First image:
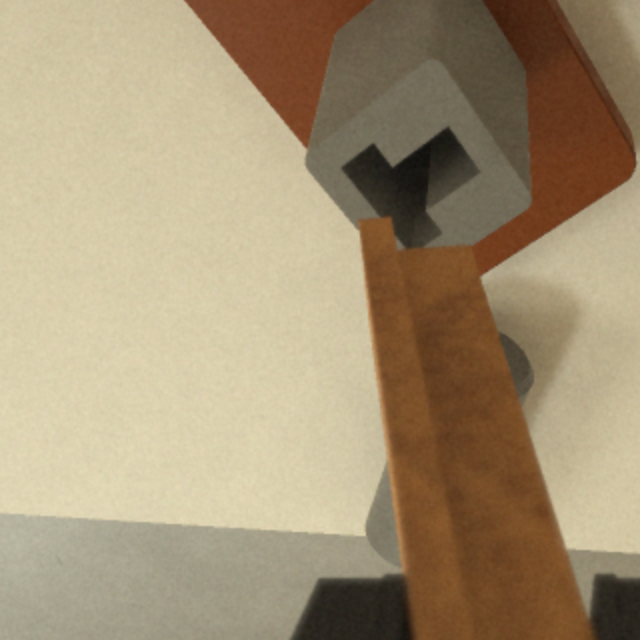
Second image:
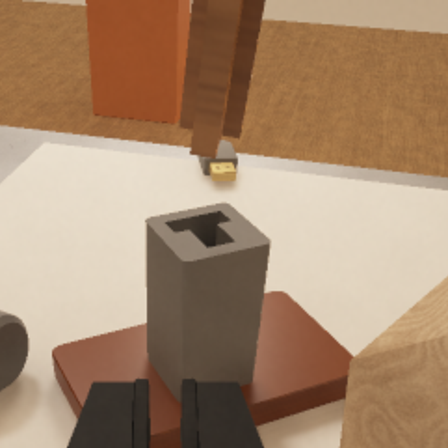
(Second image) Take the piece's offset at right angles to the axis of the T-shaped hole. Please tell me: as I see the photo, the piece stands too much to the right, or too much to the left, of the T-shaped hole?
Too much to the left

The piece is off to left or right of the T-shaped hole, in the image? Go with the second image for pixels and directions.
Left

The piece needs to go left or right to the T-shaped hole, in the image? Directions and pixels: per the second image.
Right

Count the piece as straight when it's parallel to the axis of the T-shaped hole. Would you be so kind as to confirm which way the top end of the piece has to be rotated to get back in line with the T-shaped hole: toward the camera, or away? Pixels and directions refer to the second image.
Away

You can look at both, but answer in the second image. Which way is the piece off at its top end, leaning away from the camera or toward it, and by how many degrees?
Toward the camera, 9.2°

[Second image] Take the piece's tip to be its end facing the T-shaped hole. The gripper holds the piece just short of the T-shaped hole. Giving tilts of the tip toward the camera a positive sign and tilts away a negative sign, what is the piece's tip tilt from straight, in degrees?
-9.2°

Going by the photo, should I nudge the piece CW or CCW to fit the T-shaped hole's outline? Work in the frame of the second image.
Nudge it 34.6° CCW.

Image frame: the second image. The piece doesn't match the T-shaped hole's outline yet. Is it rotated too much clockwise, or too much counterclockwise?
It's rotated too much clockwise.

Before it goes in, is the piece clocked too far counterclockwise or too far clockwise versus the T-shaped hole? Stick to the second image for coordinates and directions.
clockwise

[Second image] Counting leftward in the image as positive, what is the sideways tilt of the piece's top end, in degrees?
-5.1°

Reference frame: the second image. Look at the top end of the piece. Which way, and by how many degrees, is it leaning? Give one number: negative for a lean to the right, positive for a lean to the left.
-5.1°

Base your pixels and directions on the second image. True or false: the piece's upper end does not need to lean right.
true
